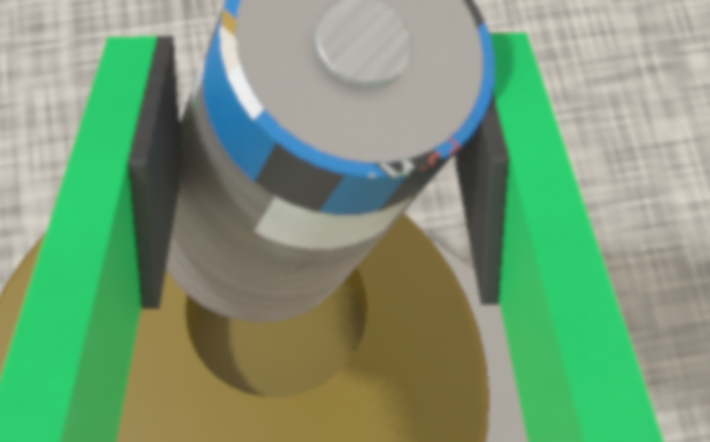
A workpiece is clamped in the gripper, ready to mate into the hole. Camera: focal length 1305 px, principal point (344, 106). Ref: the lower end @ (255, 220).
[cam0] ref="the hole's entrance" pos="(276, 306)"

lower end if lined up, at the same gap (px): (266, 222)
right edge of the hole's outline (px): (366, 294)
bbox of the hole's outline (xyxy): [185, 221, 367, 397]
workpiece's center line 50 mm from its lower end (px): (337, 84)
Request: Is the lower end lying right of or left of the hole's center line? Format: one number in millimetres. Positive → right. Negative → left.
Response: -1.6
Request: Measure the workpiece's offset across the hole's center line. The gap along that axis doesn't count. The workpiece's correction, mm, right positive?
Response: 1.6 mm
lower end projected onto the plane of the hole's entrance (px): (267, 304)
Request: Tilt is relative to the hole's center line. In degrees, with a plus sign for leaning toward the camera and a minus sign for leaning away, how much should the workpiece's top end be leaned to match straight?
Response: -3°
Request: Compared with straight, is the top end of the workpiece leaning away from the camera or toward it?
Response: Toward
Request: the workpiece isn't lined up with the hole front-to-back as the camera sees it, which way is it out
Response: back, away from the camera
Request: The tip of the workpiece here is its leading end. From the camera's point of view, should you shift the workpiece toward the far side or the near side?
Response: The near side
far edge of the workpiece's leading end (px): (245, 123)
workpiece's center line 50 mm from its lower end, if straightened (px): (236, 74)
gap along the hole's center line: 44.6 mm
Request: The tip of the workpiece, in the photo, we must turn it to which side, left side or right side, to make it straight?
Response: right
